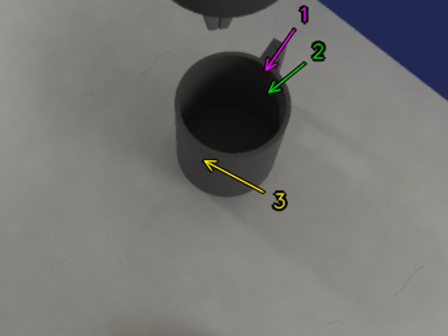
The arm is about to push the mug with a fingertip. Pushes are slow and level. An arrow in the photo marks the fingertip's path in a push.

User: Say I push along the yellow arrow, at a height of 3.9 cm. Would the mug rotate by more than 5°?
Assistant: Yes.
